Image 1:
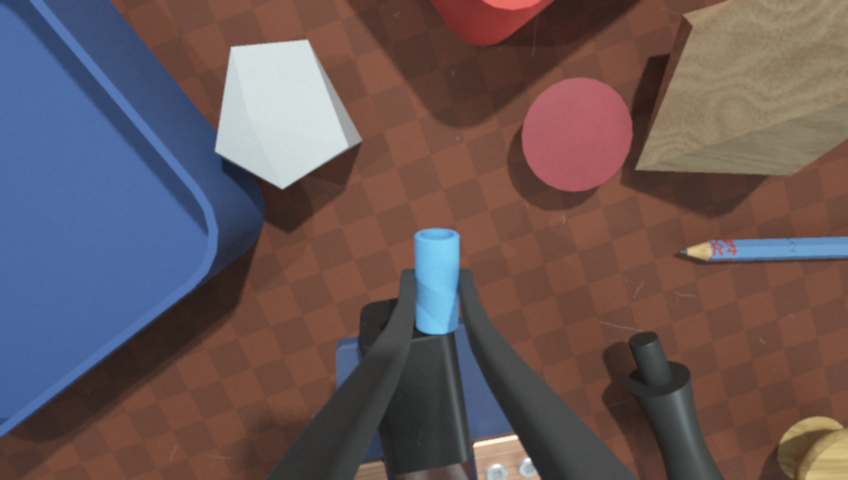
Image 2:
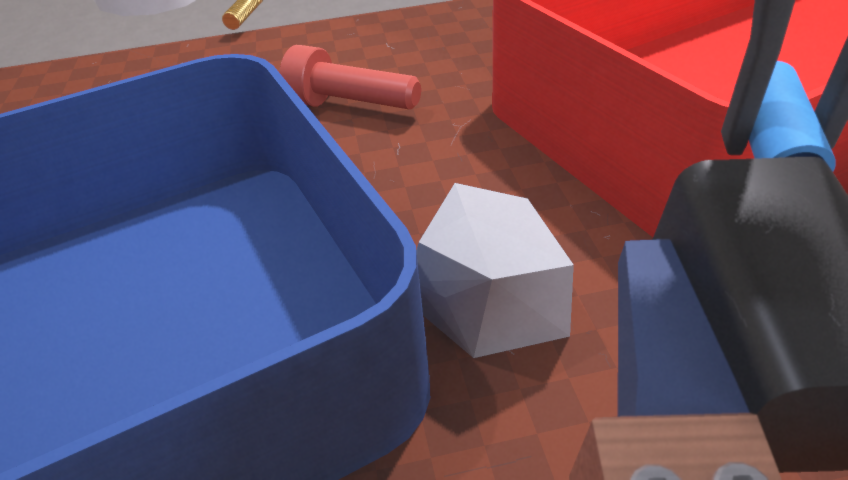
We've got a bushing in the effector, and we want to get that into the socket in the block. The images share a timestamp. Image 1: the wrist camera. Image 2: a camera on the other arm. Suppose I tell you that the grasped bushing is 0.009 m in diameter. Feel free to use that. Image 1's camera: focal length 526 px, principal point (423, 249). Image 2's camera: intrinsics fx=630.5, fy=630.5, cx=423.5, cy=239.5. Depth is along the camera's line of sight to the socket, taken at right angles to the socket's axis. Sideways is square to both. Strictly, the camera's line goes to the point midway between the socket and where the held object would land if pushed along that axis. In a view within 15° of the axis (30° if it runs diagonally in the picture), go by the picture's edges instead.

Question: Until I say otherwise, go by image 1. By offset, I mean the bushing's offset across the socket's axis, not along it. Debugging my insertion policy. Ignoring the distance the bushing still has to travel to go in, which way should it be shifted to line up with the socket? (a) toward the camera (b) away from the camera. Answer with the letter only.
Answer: b
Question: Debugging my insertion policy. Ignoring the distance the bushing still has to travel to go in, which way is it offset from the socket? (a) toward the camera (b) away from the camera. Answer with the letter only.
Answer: a
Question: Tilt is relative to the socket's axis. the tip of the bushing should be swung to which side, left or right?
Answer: right
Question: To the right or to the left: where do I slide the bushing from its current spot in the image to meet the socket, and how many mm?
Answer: To the left, 7.4 mm
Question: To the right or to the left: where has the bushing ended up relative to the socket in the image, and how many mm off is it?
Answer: To the right, 7.4 mm
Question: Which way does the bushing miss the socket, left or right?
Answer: right
